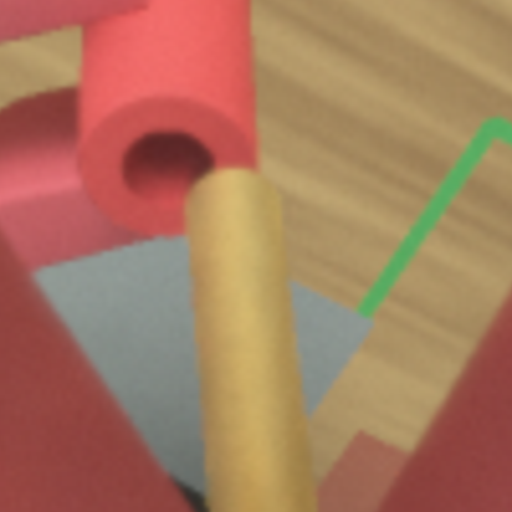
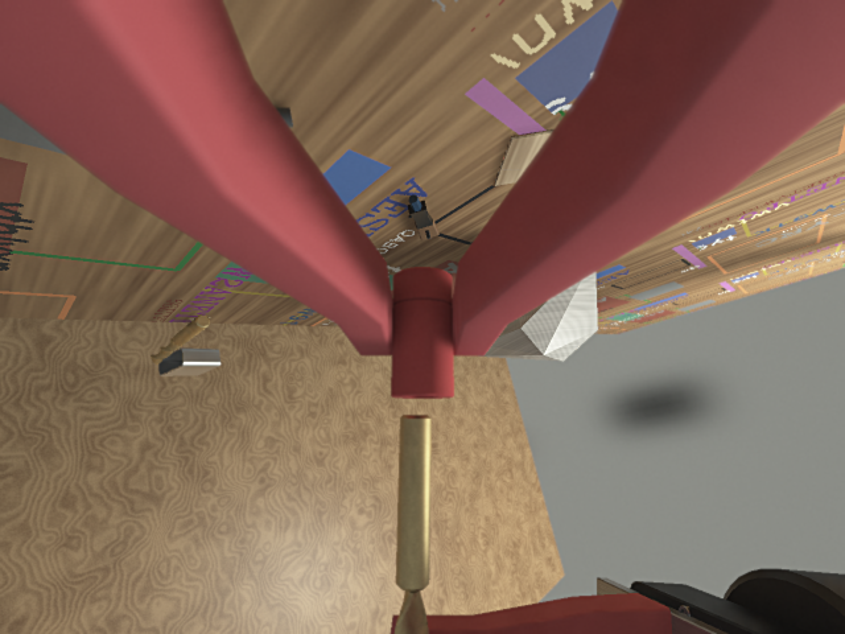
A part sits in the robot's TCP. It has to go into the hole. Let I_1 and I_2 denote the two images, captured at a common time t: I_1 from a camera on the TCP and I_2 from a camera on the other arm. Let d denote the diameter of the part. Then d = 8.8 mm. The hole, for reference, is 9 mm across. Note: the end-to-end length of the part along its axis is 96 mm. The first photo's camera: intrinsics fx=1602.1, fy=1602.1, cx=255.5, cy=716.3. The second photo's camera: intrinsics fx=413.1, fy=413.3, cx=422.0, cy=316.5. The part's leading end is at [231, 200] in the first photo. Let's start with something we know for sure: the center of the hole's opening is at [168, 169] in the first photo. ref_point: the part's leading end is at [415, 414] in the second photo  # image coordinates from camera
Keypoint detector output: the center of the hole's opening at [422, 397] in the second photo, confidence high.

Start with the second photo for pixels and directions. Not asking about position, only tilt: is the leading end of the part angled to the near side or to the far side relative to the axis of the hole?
near side
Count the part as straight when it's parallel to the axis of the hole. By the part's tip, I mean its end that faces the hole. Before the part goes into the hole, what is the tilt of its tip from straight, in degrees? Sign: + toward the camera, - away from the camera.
+2°
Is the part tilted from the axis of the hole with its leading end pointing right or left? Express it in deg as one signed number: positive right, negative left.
1
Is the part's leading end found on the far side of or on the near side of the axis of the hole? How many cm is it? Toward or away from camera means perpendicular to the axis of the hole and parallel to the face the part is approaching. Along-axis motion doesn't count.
far side, 0.56 cm
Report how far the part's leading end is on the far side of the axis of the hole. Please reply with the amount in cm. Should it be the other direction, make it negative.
0.56
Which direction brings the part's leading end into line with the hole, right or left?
right
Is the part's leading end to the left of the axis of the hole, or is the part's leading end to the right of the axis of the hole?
left
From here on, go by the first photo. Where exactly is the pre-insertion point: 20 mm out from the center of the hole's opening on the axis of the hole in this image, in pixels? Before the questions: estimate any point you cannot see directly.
[169, 321]
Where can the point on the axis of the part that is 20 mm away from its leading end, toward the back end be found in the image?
[247, 357]
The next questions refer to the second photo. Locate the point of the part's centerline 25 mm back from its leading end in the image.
[413, 510]
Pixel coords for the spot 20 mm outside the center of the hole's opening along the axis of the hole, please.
[422, 475]
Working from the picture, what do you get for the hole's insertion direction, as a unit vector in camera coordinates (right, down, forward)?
[0.00, -0.97, 0.25]
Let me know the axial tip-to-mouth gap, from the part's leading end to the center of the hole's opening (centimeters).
0.45 cm
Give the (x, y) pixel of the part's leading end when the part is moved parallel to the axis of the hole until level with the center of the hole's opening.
[415, 398]
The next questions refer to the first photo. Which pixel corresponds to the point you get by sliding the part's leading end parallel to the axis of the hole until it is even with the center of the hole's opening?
[230, 168]
